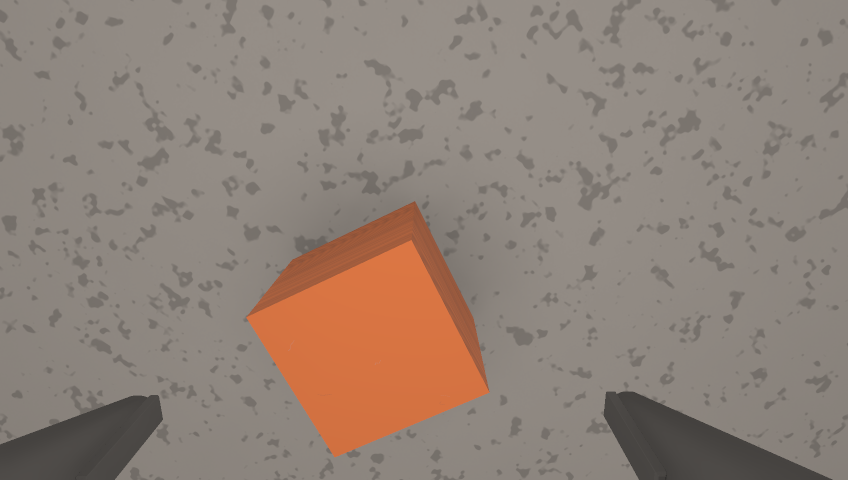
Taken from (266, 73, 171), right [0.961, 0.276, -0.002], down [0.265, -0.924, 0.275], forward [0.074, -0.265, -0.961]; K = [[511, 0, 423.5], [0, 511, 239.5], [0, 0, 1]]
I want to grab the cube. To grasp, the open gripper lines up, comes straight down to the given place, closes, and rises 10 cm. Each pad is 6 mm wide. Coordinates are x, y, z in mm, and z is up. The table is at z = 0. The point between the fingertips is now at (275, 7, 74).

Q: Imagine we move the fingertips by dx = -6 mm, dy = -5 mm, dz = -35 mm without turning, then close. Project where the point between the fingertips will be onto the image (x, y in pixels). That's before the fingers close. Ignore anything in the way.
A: (368, 342)

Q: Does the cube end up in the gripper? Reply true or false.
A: true

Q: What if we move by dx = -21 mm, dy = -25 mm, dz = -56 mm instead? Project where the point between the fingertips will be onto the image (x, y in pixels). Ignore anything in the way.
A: (314, 355)

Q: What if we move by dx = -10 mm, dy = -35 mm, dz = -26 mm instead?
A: (323, 444)

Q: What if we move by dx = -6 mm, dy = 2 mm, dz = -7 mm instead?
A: (360, 372)

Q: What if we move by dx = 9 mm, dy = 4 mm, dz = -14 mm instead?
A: (426, 367)

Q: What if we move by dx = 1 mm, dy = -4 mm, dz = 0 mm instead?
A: (384, 420)

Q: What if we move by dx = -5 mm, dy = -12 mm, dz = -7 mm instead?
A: (351, 425)

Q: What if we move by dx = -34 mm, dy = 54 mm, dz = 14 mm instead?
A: (254, 119)

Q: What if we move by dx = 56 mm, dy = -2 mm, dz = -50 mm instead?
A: (562, 360)
